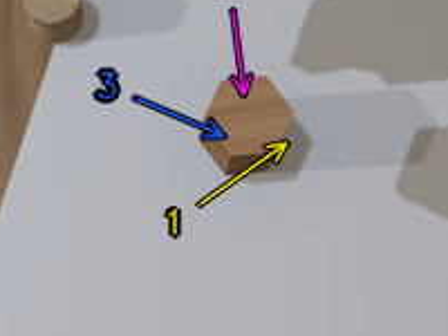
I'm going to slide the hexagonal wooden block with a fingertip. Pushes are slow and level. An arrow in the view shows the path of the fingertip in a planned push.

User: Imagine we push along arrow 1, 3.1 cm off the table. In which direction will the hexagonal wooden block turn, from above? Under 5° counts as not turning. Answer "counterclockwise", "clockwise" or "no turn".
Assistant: counterclockwise
